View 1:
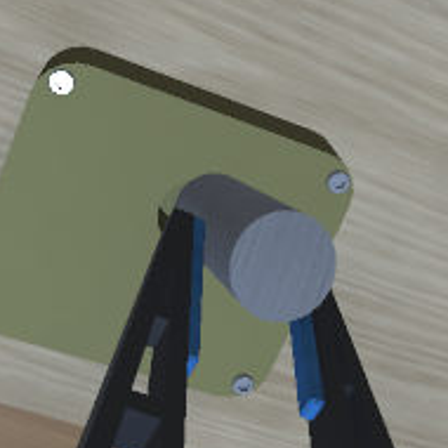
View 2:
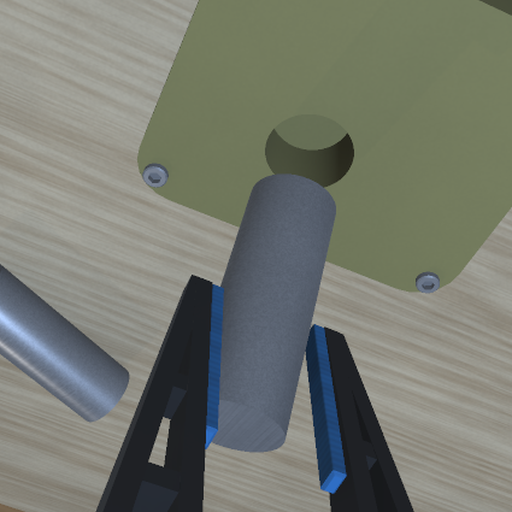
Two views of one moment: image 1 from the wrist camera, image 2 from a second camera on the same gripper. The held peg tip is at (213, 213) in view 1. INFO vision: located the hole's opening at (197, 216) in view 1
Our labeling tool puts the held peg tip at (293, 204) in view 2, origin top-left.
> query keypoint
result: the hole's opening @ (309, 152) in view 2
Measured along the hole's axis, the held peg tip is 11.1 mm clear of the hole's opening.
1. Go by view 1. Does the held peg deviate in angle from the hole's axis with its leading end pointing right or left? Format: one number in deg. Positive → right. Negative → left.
-11
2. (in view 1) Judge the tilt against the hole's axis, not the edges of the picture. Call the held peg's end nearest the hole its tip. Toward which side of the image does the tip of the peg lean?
Left
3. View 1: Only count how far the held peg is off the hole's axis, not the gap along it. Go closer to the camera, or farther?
Farther.
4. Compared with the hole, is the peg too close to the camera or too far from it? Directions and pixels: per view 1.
Too close
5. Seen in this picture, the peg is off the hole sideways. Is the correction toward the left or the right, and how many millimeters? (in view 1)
Toward the left, 4 mm
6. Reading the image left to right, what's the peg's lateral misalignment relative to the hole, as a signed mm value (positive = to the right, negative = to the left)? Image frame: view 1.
+4 mm
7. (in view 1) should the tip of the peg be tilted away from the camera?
no
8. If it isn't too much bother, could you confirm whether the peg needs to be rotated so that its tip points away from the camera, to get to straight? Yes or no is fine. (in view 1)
No
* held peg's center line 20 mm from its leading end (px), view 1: (236, 231)
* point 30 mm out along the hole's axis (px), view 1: (207, 279)
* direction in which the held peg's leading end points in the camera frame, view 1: [-0.28, -0.04, 0.96]
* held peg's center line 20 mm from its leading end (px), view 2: (271, 283)
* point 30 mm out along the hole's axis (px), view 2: (303, 241)
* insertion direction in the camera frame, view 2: [0.07, -0.56, 0.83]
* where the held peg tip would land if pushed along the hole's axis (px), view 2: (295, 174)
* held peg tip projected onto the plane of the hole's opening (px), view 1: (209, 194)
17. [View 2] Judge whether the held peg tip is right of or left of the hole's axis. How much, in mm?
3 mm left
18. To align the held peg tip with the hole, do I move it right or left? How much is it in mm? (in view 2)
3 mm right
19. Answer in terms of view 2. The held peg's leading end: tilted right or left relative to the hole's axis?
right
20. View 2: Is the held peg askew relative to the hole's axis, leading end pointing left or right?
right
